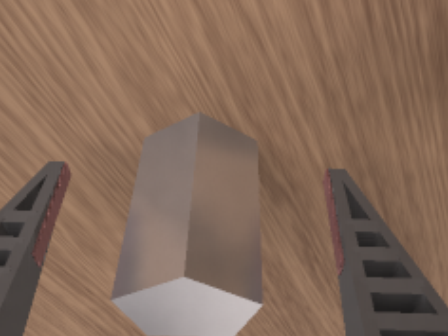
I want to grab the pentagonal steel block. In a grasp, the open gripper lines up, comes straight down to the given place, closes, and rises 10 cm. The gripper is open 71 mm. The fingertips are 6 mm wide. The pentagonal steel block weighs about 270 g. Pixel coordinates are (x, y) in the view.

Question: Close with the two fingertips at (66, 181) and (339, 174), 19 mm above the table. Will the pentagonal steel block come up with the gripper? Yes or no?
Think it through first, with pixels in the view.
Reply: Way in: clear.
The fingers overlap it by 25 mm from their tips.
They only catch its edge, so the first finger pushes it aside.
Answer: No
